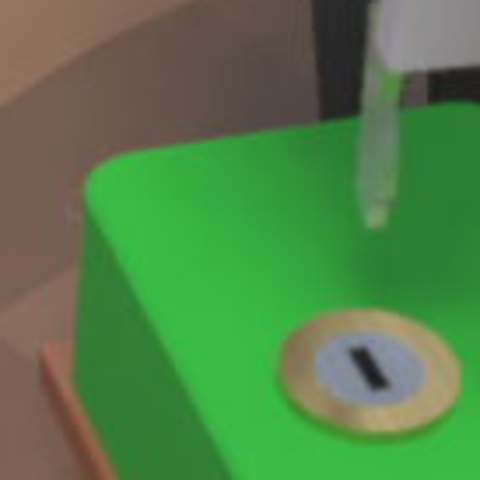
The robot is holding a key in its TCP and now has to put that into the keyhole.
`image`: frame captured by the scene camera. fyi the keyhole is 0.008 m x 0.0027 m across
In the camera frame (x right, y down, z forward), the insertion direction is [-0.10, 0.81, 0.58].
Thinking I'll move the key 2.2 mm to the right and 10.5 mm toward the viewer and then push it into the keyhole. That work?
Not yet. Tilt the key's back end 3° to the right, pivoting on its leading end. Twist it 5° anticlockwise, as seen from its back end. Then make that move, and guide it straight in.
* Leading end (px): [372, 220]
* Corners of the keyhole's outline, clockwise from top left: [345, 349], [366, 345], [392, 388], [371, 392]
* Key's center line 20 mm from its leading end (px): [384, 85]
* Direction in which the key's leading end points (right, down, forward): [-0.06, 0.81, 0.58]
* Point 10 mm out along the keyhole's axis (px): [378, 304]
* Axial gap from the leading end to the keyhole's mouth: 14.2 mm
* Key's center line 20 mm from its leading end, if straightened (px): [392, 86]
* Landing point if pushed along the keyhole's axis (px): [359, 310]
